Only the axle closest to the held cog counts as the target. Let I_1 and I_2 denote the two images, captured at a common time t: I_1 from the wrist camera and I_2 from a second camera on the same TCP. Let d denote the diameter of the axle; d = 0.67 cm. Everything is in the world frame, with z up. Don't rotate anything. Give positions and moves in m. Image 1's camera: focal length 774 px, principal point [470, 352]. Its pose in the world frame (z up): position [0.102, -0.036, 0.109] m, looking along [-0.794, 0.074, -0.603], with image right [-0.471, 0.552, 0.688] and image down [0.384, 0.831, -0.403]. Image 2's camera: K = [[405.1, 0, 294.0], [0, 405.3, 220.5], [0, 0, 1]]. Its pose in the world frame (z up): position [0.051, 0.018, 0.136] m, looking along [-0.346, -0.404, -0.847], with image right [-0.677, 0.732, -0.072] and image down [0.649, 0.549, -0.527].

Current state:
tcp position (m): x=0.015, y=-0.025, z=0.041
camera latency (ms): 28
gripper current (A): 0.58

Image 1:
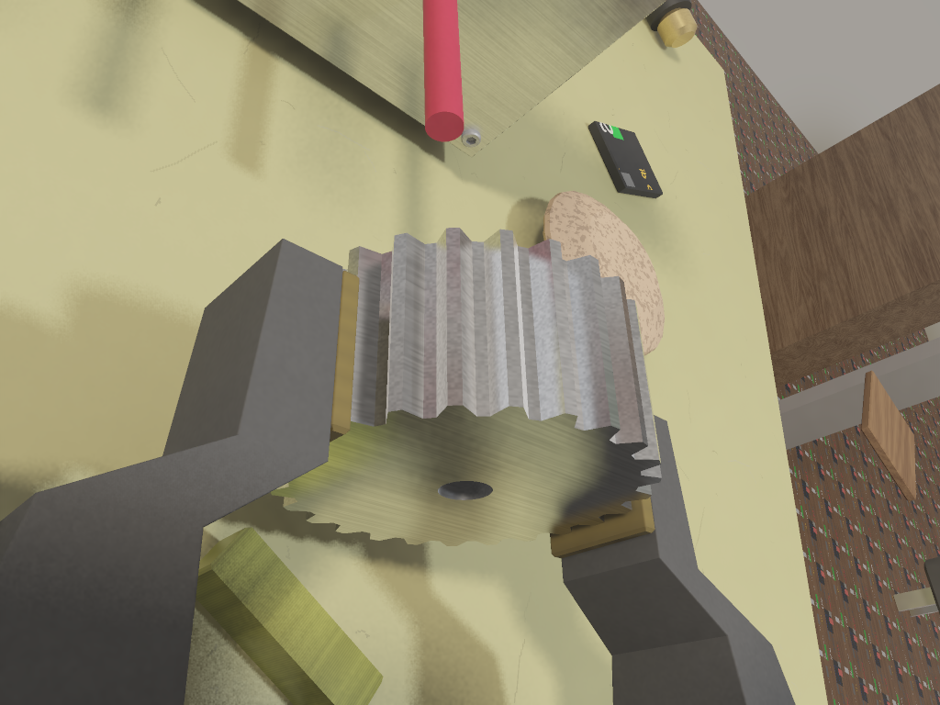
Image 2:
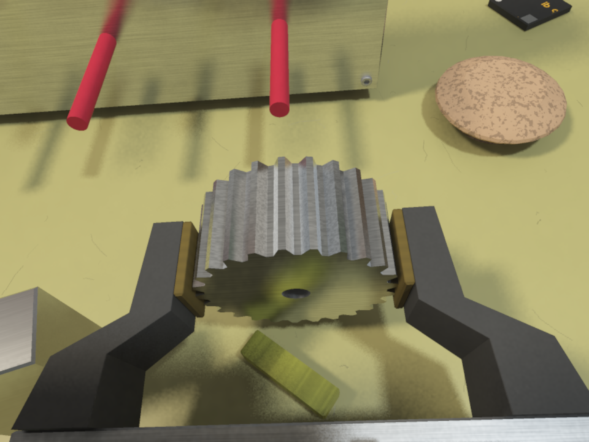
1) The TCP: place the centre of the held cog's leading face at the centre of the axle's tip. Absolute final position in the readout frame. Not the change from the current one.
x=-0.011, y=-0.056, z=0.043

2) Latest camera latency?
28 ms
